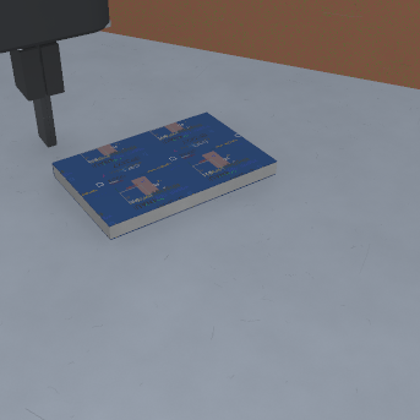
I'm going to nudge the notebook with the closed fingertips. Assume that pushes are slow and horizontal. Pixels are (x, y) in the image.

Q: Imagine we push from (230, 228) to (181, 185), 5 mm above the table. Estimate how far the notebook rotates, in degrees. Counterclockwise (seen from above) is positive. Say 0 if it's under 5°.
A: 0
